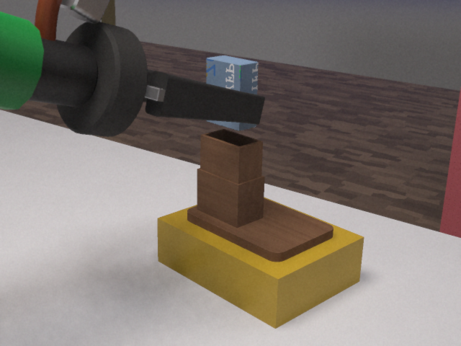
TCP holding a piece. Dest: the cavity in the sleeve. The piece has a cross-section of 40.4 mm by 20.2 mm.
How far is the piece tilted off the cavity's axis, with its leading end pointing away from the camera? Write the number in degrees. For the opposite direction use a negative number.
0

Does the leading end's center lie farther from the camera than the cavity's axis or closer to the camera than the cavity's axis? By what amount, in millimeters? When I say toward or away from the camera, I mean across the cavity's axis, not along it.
Unclear from this view: somewhere between 3.0 mm closer and 10.0 mm farther. A closer look or another angle would help.
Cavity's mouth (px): [231, 137]
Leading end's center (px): [230, 124]
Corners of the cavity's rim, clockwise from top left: [204, 134], [223, 129], [258, 141], [239, 146]
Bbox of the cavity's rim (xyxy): [204, 129, 258, 146]
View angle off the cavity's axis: 73°
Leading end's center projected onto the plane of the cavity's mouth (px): [230, 138]
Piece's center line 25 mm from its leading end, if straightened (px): [231, 95]
